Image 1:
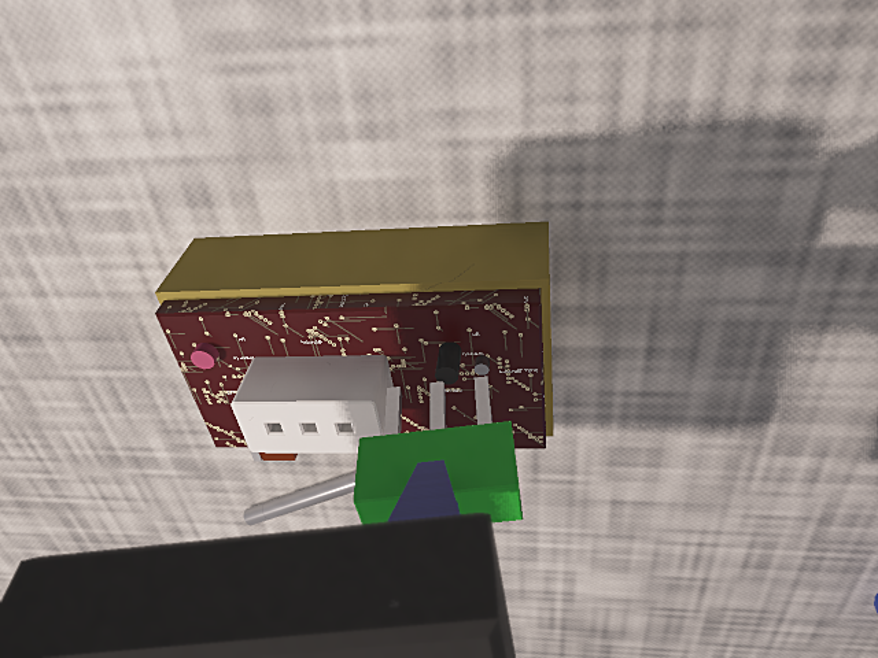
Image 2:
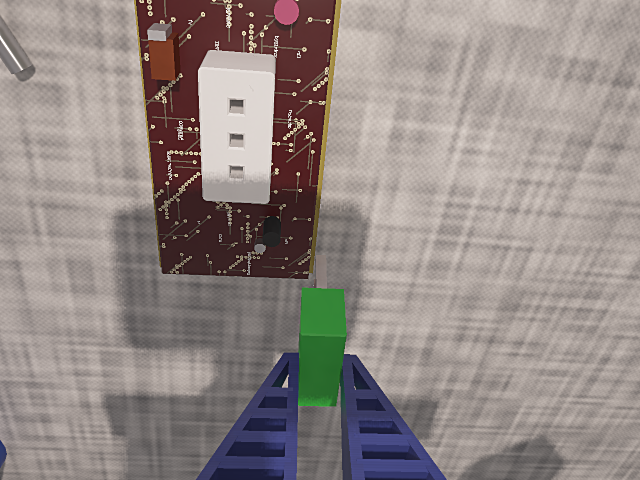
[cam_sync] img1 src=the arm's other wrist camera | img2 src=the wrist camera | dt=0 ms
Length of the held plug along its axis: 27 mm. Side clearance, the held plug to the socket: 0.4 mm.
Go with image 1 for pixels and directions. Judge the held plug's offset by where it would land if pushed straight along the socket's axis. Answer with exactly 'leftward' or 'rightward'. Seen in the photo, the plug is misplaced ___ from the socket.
rightward

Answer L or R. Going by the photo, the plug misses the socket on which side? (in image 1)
R

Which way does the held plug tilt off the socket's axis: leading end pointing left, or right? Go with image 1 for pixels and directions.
left

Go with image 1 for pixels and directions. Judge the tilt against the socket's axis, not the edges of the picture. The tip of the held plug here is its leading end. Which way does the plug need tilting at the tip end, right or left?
Right

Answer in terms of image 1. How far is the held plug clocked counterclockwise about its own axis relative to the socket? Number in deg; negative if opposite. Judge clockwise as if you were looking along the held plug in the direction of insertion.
2

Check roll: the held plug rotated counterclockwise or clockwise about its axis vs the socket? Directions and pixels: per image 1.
counterclockwise

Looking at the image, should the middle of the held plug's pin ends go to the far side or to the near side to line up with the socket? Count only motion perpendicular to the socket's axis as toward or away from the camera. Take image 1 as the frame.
far side

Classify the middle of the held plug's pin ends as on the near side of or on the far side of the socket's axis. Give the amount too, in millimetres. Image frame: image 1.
31.2 mm to the near side

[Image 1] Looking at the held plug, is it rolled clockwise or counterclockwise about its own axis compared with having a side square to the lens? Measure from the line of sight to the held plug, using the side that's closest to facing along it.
counterclockwise
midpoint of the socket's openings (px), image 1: (309, 429)
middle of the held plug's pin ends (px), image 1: (437, 386)
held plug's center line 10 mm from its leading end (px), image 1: (438, 427)
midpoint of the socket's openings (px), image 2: (236, 141)
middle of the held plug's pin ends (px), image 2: (318, 282)
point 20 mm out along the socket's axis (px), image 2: (228, 181)
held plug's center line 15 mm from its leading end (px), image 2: (319, 329)
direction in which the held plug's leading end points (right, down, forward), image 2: [-0.01, -0.64, 0.77]
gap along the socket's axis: 9.7 mm
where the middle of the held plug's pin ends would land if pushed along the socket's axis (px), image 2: (316, 259)
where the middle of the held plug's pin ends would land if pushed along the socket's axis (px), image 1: (443, 352)

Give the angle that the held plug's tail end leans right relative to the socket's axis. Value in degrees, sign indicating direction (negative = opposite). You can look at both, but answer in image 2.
-2
